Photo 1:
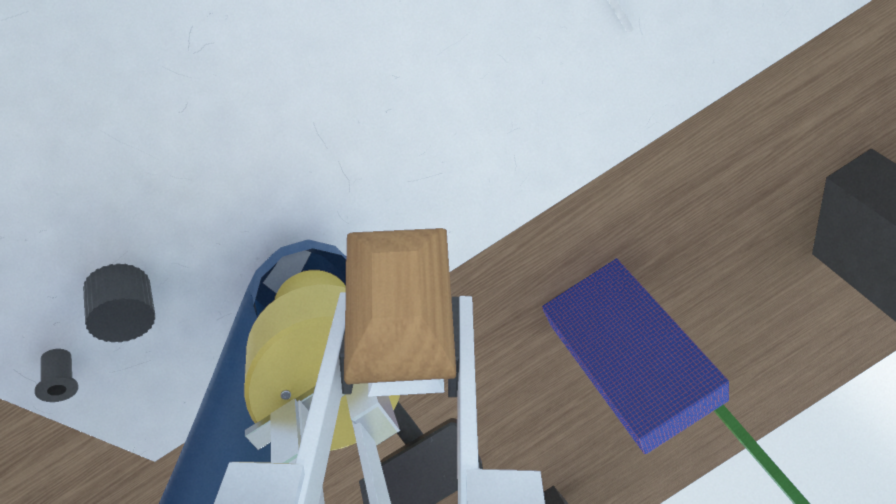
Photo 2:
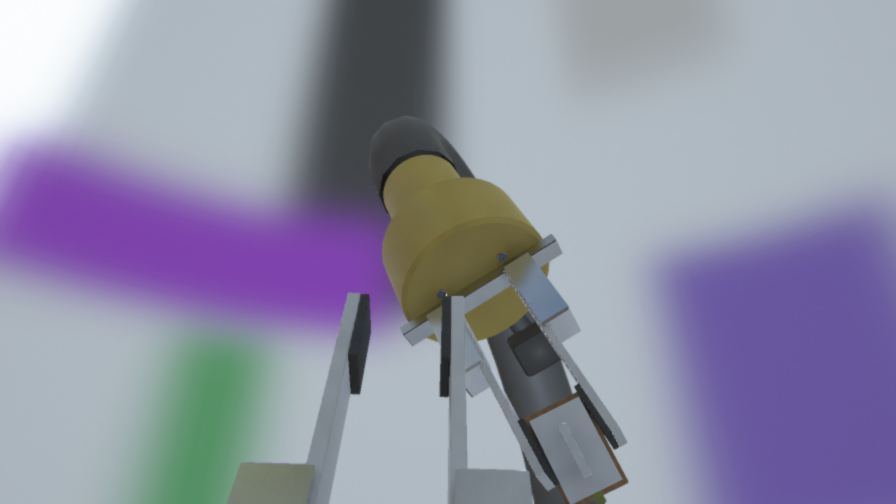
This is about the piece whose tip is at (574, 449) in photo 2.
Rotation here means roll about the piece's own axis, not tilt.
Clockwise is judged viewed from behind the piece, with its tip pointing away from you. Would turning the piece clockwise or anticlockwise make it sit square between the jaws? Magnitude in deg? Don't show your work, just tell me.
5° clockwise

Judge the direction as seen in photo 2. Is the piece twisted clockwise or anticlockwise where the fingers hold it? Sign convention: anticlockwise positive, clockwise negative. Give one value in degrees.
-5

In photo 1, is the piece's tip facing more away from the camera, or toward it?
Away
